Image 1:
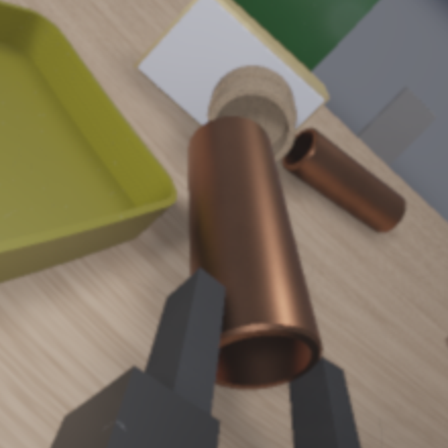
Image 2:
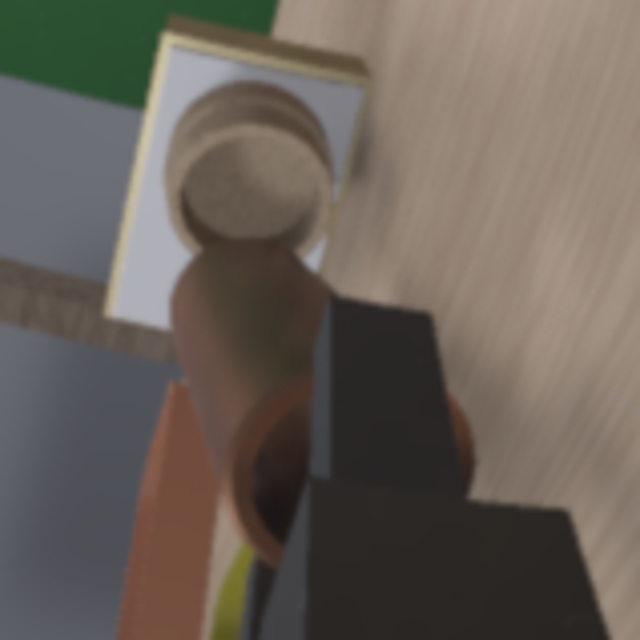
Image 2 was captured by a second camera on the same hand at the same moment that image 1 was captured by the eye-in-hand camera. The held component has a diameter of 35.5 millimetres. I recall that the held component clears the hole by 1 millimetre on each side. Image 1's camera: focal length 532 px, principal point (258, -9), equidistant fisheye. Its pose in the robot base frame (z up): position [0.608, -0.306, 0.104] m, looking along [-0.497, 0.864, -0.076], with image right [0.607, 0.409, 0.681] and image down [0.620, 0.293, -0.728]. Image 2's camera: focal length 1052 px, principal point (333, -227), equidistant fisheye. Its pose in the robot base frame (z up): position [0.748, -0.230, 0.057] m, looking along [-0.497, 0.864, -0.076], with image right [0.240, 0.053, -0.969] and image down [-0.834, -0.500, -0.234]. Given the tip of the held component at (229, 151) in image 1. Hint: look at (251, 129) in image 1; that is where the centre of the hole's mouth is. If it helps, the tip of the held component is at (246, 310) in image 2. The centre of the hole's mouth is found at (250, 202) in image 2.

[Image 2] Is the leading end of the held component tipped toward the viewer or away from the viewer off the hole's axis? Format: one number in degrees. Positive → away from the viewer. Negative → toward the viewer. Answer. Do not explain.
13
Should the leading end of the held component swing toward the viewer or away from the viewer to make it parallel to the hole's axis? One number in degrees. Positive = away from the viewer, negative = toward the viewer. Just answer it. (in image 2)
-13
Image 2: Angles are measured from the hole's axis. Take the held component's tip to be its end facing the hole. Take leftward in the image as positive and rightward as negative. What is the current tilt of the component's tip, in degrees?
8°
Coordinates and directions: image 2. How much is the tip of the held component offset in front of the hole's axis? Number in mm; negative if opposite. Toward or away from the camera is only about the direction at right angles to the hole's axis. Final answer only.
-10.5
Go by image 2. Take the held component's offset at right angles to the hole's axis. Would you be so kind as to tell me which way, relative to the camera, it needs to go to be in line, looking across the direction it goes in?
Toward the camera
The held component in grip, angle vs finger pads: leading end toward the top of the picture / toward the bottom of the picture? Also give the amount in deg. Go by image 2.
18 degrees down
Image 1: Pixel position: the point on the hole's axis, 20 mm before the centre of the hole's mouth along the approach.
(250, 144)
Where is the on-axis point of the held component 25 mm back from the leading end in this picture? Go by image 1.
(234, 188)
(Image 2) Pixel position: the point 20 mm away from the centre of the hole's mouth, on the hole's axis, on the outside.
(251, 230)
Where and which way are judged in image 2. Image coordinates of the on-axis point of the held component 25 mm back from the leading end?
(263, 338)
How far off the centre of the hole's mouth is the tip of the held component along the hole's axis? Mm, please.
Hard to tell from this far: probably 20 to 49 mm. A closer look would help.
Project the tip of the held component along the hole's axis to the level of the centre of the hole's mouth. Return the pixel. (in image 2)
(244, 238)
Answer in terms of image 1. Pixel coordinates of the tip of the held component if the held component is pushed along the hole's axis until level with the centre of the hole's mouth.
(234, 117)
